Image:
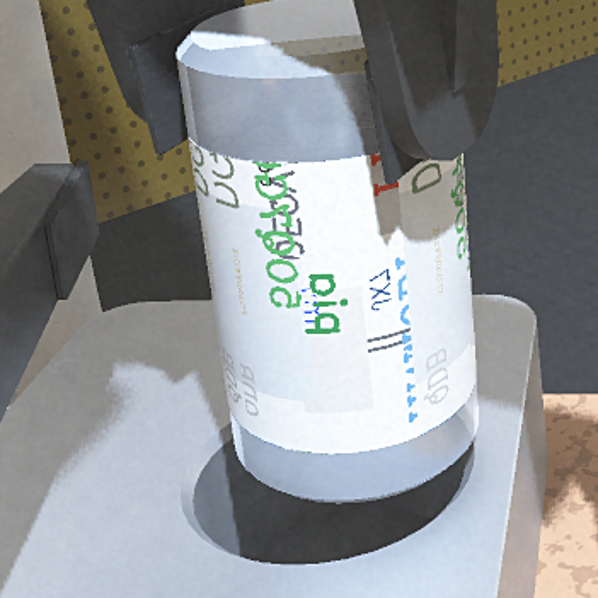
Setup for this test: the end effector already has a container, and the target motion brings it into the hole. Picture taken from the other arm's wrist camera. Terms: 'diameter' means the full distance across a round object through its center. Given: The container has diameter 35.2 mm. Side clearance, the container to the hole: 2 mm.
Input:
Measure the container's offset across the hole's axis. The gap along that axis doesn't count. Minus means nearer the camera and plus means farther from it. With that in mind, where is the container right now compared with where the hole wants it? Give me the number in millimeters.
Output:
+1.9 mm
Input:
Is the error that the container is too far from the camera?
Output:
Yes
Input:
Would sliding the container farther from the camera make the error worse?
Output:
Yes
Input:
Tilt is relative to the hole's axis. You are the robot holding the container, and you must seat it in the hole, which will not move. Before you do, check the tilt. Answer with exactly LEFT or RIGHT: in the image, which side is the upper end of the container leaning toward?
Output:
RIGHT
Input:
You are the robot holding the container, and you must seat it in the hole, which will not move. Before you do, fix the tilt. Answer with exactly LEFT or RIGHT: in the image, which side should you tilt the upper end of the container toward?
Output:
LEFT
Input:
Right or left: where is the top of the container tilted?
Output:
right
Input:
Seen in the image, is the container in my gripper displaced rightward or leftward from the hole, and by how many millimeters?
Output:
Rightward, 4.9 mm
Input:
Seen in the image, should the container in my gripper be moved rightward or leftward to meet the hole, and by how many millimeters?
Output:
Leftward, 4.9 mm
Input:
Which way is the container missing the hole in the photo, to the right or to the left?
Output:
It's missing it to the right.
